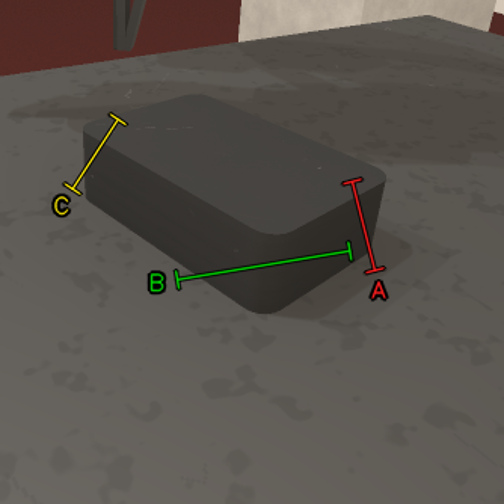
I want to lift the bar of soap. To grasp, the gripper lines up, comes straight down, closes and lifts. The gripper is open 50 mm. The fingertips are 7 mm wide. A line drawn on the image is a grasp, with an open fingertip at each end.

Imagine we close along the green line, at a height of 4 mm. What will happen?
A finger hits the bar of soap on the way in.
